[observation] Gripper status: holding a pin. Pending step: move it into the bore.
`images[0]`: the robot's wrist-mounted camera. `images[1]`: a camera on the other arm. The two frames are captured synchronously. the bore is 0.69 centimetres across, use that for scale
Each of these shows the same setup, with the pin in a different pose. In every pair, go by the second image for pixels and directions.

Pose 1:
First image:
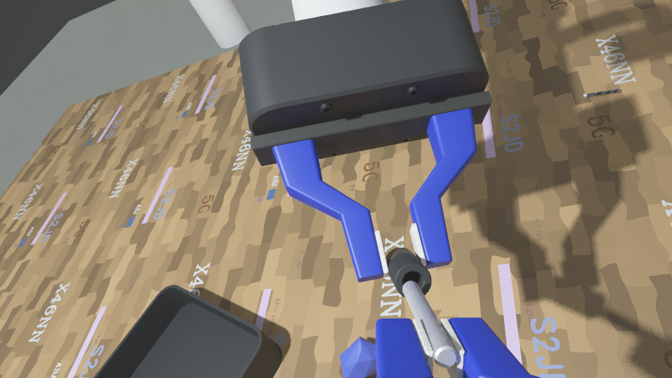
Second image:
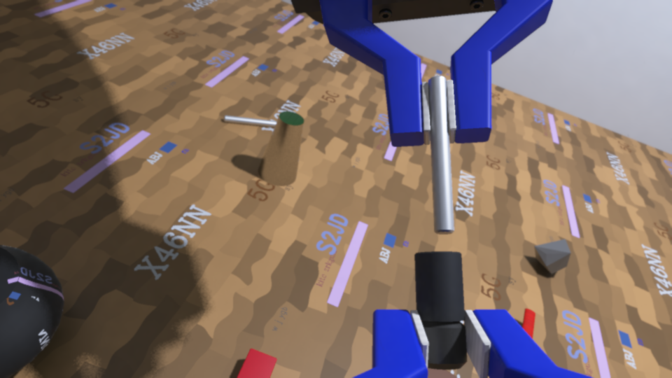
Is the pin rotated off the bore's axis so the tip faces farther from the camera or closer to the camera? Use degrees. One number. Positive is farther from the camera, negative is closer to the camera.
-3.5
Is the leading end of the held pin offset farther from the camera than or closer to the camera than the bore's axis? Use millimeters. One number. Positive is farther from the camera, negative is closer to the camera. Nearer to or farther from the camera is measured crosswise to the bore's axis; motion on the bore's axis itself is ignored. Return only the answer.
1
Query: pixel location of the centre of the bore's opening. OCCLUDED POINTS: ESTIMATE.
[437, 252]
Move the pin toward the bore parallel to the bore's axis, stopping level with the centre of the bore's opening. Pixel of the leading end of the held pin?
[445, 252]
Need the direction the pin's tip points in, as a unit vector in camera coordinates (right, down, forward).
[-0.01, 0.96, -0.26]

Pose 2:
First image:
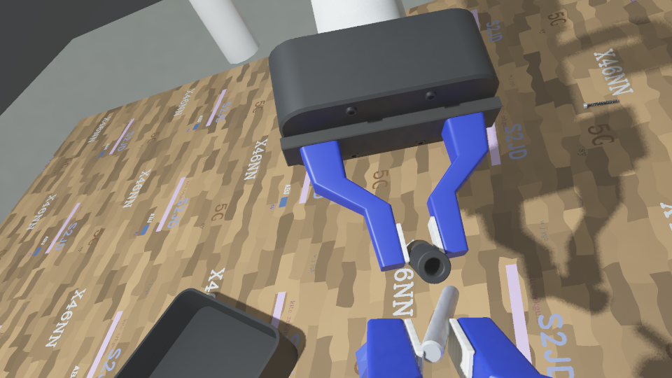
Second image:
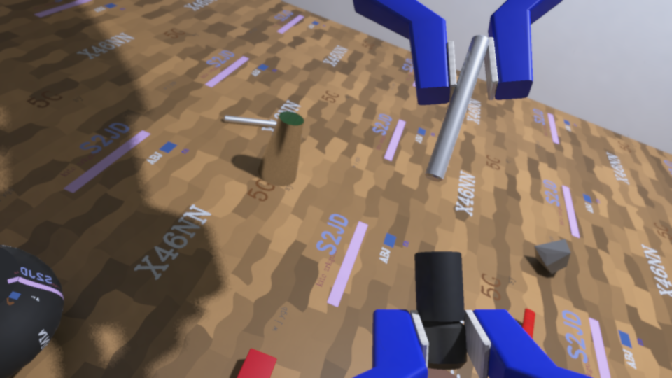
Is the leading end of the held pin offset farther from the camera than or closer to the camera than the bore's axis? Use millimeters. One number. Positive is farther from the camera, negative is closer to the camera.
4
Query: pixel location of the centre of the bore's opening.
[437, 252]
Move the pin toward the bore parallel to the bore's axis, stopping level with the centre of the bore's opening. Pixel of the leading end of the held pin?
[436, 253]
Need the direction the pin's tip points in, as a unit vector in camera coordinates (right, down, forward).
[-0.35, 0.92, -0.18]

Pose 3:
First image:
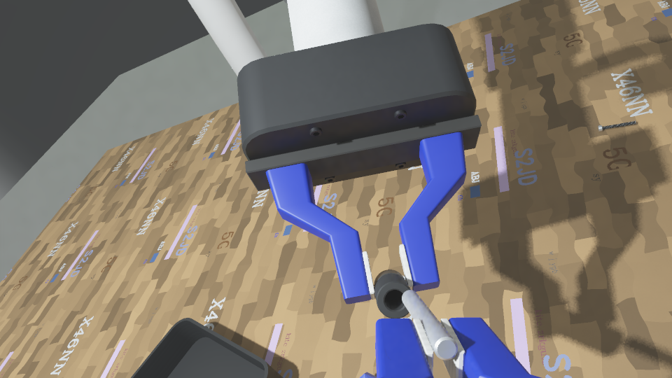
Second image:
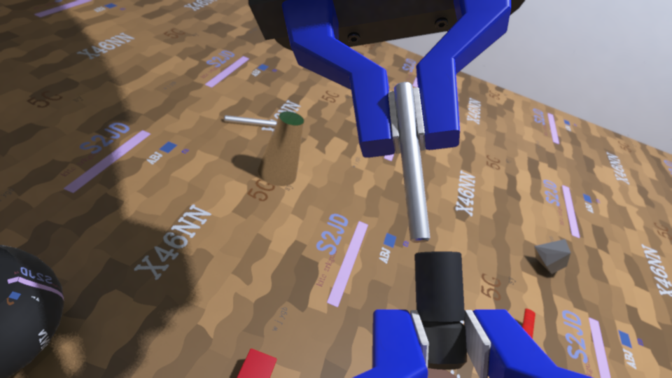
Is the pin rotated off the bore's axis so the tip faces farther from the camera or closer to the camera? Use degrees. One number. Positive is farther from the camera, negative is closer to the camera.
-2.7
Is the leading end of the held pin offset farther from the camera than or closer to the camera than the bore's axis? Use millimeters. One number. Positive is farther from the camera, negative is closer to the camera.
-2
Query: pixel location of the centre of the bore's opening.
[437, 252]
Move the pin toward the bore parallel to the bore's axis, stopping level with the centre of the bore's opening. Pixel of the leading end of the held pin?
[420, 252]
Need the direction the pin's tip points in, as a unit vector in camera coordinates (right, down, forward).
[0.06, 0.96, -0.26]
